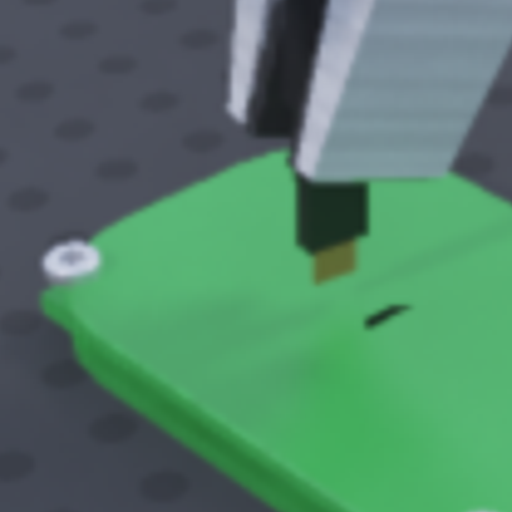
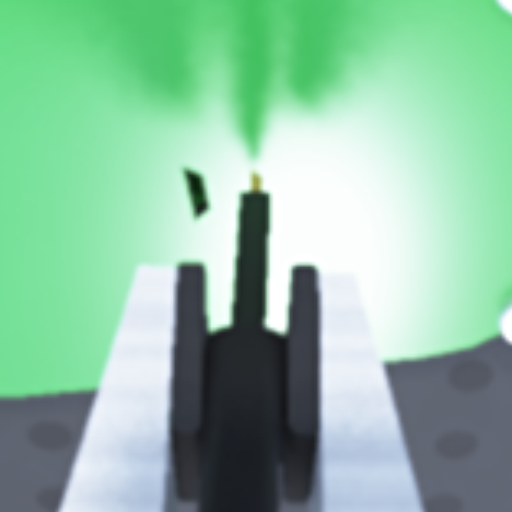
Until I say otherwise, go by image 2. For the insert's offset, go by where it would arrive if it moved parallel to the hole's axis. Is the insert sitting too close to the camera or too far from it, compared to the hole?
Too close
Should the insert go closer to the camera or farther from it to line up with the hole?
Farther
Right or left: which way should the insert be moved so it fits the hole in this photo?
left
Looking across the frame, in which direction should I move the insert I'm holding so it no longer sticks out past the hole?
To the left.
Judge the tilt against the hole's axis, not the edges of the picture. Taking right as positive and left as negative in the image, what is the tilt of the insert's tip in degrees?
1.6°
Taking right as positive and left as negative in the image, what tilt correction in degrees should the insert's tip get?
-1.6°
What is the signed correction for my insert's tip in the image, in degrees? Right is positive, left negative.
-1.6°
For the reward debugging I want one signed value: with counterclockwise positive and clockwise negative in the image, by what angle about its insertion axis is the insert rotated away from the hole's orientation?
-9.3°
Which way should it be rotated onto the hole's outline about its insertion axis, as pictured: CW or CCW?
CCW
